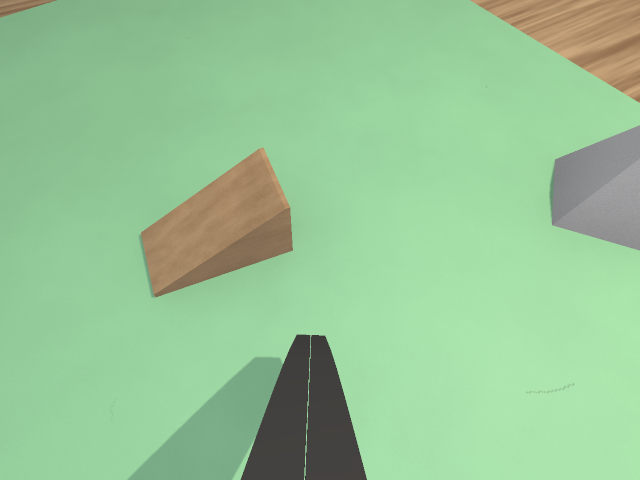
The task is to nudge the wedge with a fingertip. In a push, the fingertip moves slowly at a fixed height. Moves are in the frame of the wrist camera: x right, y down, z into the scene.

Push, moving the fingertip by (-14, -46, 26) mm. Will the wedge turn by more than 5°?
Yes.
